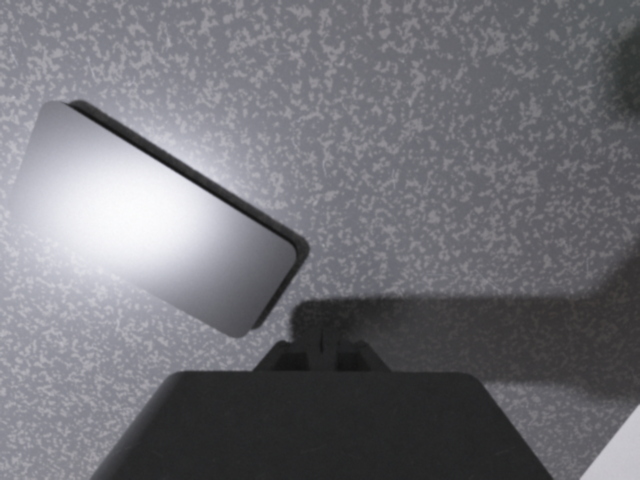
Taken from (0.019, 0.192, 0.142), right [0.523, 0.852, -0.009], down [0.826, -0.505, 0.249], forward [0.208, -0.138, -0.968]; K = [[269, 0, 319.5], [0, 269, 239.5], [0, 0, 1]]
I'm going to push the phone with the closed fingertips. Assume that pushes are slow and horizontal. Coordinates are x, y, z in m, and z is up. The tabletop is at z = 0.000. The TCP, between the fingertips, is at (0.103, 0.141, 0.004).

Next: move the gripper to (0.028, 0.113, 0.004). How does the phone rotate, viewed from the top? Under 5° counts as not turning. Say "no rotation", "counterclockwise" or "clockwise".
no rotation
